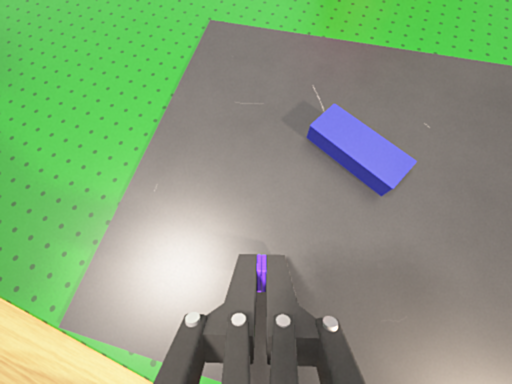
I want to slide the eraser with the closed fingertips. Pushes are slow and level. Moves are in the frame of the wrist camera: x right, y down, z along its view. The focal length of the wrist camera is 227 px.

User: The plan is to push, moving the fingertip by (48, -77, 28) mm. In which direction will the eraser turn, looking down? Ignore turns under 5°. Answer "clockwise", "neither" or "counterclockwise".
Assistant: clockwise
